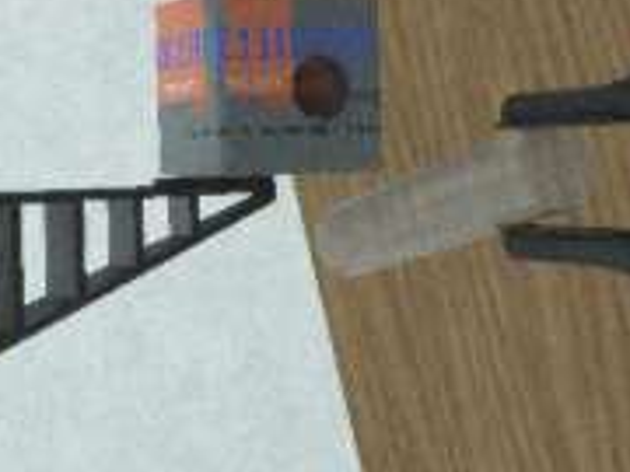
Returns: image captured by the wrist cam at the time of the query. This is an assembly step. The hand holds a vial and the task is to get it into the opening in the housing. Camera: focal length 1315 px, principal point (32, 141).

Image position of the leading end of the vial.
(342, 241)
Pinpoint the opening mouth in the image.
(321, 87)
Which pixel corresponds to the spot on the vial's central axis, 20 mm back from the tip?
(417, 214)
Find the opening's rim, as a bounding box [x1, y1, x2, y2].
[292, 54, 350, 121]
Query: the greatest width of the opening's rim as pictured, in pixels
67
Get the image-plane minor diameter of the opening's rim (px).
58
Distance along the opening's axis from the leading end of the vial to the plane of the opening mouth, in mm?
24 mm
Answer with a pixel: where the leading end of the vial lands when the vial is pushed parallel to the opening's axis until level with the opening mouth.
(264, 235)
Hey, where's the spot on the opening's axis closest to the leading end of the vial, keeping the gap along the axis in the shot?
(403, 77)
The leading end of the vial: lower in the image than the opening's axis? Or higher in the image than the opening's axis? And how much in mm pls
26 mm lower
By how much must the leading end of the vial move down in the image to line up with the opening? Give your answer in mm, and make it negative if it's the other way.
-26
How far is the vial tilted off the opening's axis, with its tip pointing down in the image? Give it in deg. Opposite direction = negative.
13
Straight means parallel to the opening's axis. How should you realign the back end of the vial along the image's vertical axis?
Tilt it down
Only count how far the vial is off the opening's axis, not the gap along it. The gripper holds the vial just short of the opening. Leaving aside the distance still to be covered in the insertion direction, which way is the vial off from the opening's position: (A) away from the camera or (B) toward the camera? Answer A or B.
B
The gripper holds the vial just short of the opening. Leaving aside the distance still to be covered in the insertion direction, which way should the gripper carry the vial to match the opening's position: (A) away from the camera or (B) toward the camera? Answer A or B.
A
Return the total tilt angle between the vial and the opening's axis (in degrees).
13
